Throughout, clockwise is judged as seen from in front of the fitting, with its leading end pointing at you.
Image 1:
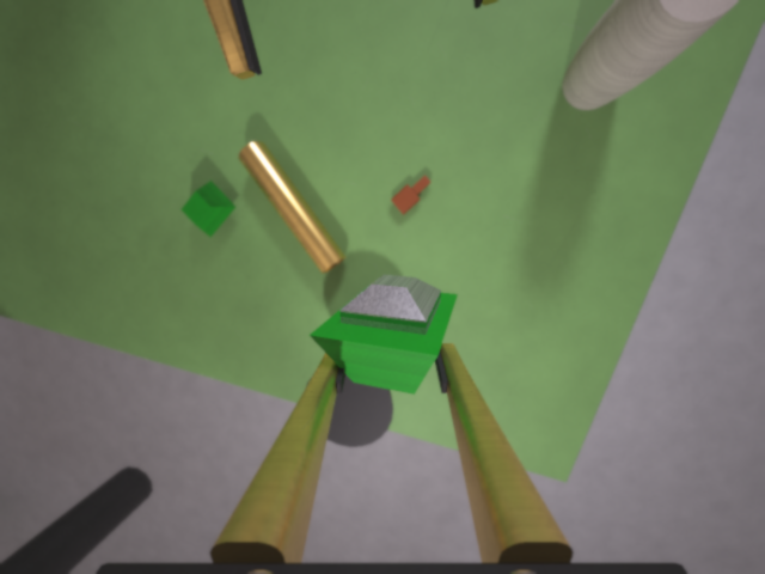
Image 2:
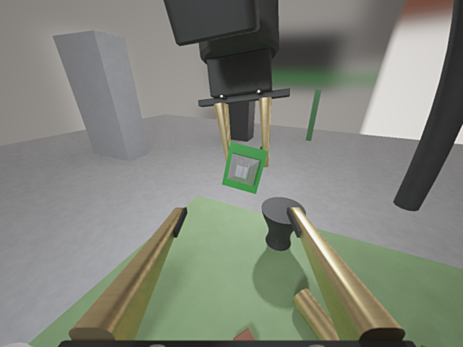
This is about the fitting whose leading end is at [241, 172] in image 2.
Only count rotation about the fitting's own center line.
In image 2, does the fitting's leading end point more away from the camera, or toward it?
Toward

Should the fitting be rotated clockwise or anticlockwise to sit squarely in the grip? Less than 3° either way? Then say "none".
Anticlockwise
